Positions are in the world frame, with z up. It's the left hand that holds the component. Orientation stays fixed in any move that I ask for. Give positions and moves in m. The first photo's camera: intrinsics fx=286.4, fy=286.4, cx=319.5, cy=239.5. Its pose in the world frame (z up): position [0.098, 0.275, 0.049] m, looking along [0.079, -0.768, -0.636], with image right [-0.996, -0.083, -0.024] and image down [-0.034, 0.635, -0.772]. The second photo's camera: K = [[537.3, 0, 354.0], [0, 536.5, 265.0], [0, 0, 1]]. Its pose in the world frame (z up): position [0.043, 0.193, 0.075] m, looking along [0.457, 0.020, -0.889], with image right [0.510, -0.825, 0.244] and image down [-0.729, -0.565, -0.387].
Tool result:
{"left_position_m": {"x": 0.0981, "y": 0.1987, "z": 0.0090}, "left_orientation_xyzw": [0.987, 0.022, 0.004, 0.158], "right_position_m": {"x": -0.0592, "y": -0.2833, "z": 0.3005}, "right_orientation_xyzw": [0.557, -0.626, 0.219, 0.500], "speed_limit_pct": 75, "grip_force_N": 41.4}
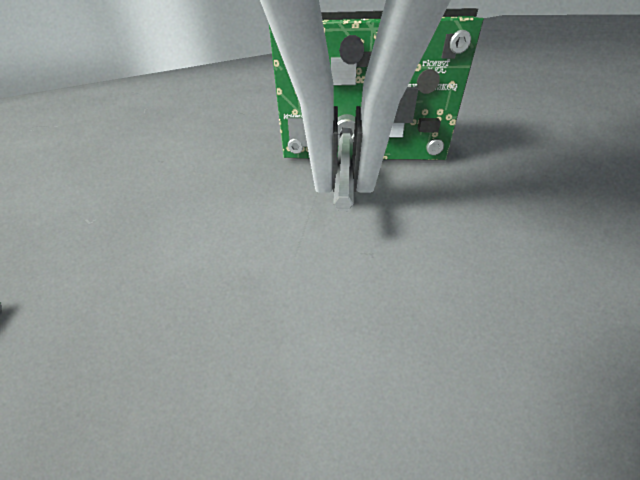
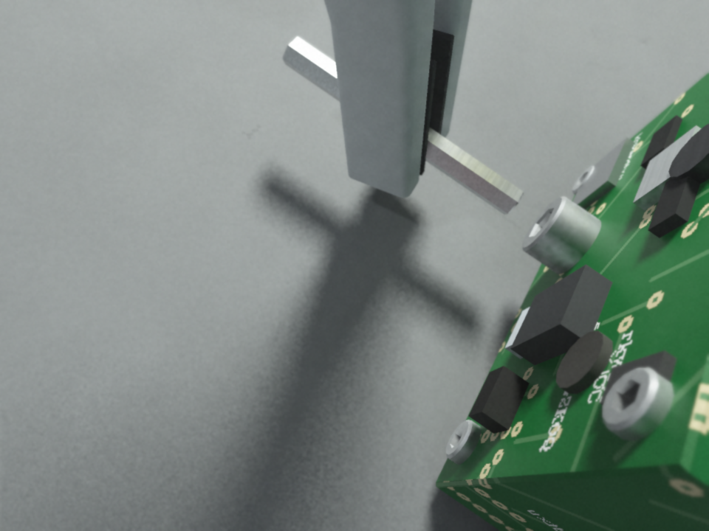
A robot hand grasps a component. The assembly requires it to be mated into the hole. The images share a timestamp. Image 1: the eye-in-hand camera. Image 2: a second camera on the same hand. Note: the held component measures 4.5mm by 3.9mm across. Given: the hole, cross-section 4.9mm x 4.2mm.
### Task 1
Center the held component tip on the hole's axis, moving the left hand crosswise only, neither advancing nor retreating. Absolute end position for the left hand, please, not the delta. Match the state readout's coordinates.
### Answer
{"x": 0.0981, "y": 0.1987, "z": 0.0089}

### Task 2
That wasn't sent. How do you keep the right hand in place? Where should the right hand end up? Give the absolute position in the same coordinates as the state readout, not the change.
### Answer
{"x": -0.0592, "y": -0.2833, "z": 0.3005}
